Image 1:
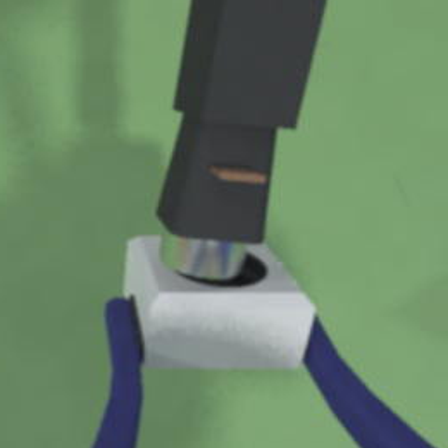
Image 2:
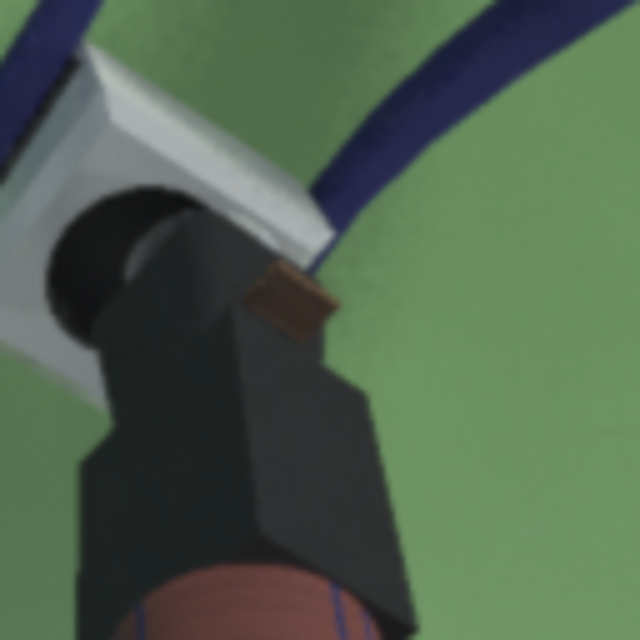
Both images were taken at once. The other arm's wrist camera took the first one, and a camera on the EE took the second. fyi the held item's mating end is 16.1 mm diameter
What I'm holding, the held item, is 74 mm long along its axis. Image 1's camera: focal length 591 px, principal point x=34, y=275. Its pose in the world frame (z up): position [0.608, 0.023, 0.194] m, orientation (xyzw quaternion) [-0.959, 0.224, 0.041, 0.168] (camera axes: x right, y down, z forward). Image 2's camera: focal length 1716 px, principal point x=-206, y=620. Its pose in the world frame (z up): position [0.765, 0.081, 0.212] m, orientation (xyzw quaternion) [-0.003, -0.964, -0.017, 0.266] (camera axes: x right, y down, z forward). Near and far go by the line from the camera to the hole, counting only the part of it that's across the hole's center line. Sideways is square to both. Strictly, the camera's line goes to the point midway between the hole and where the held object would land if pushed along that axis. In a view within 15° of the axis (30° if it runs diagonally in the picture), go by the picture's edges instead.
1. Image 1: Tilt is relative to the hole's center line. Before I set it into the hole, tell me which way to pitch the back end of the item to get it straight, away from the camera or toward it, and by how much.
Toward the camera by 9°

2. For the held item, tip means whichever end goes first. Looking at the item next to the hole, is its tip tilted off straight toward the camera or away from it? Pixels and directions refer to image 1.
Its tip is tilted off toward the camera.

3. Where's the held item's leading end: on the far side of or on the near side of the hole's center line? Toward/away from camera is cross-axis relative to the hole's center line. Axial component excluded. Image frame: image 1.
Near side

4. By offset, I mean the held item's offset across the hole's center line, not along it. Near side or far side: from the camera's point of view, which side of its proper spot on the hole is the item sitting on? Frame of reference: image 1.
Near side

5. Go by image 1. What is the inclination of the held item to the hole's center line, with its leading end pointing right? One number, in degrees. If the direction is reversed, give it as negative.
-3

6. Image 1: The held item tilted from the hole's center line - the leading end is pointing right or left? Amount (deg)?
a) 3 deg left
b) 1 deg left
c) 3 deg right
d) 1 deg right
a
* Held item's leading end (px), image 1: x=198, y=264
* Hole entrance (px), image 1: x=216, y=264
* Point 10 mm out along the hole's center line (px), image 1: x=224, y=218
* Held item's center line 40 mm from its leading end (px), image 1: x=243, y=46
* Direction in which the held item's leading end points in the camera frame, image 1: [-0.09, 0.93, 0.35]
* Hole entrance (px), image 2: x=138, y=274
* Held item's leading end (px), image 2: x=202, y=275
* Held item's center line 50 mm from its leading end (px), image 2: x=233, y=585
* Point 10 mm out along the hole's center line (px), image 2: x=157, y=318
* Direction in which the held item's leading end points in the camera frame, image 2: [0.13, -0.65, 0.75]
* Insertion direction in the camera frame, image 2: [-0.03, -0.61, 0.79]
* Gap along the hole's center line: 2.0 mm
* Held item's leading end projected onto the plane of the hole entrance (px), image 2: x=198, y=267
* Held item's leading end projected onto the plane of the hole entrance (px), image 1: x=197, y=273
